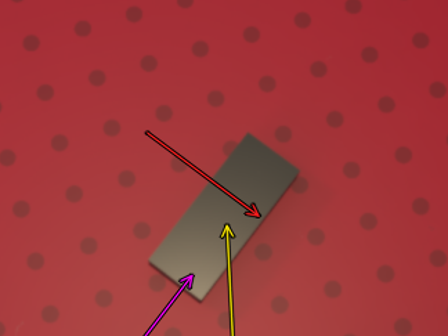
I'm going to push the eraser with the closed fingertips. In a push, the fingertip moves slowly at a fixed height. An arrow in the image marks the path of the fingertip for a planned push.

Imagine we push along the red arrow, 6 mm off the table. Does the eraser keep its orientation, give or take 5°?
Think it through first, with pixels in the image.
The push goes from [147, 132] to [258, 215].
In the image, it goes mostly right.
The center of mass is at [224, 218].
The push's line passes above the center of mass.
Pushing right, above the center of mass, turns it clockwise.
Answer: No.
